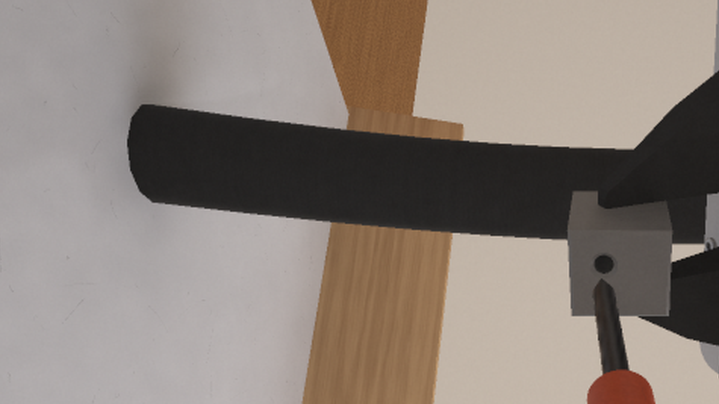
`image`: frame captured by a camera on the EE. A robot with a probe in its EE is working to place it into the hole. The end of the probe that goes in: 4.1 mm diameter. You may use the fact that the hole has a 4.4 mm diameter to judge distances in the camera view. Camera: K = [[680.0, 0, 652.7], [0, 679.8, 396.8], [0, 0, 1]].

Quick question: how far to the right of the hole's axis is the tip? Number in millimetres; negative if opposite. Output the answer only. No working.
-0.4
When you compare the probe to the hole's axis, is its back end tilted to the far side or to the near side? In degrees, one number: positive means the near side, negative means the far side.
+0.4
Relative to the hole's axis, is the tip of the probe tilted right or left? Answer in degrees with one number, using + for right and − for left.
-4.3
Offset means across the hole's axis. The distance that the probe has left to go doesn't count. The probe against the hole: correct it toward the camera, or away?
away
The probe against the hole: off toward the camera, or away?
toward the camera
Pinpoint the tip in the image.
(601, 280)
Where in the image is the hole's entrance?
(603, 266)
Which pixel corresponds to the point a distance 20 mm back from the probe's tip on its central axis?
(609, 329)
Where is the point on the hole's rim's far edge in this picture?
(603, 275)
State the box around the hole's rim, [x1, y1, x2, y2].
[593, 256, 613, 275]
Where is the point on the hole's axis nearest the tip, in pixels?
(602, 310)
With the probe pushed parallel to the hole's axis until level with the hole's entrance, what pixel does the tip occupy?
(602, 238)
